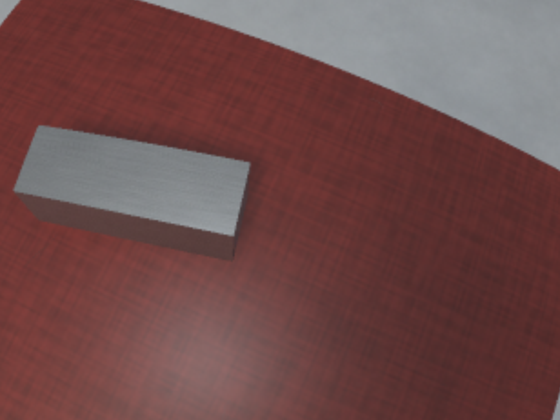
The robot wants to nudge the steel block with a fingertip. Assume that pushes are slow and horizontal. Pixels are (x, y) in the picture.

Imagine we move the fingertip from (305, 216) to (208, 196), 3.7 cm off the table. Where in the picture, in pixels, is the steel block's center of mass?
(134, 193)

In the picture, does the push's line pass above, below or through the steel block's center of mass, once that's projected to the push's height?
Through it

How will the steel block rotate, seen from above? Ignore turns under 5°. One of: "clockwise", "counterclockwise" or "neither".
neither
